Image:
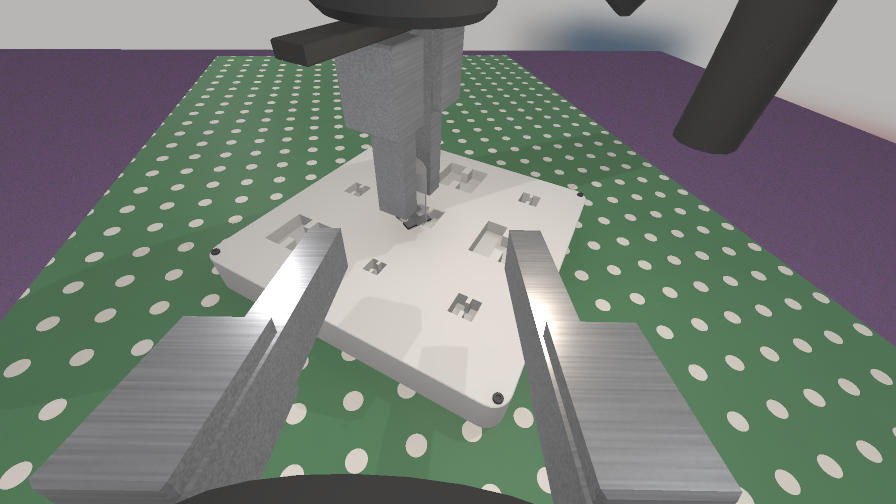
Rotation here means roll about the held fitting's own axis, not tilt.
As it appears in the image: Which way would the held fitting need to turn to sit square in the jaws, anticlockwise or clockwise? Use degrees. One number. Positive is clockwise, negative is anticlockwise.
-26.9
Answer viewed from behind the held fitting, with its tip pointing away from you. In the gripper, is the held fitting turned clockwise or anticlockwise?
clockwise
